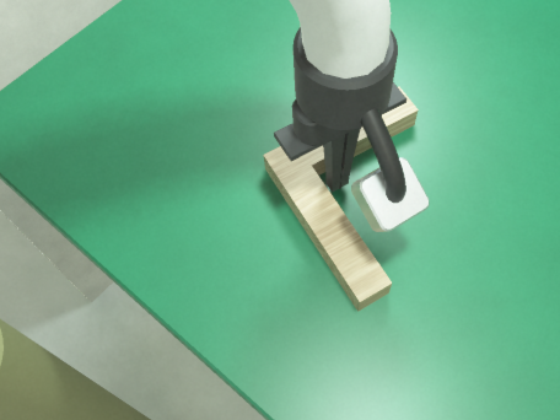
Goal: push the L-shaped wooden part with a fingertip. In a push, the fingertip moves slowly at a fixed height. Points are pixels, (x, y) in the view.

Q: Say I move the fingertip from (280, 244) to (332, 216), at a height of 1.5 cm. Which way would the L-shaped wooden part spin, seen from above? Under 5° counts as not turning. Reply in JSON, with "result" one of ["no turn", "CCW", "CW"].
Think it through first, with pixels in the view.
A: In the view, it goes mostly right.
The center of mass is at (338, 182).
The push's line passes below the center of mass.
Pushing right, below the center of mass, turns it counterclockwise.
Answer: {"result": "CCW"}
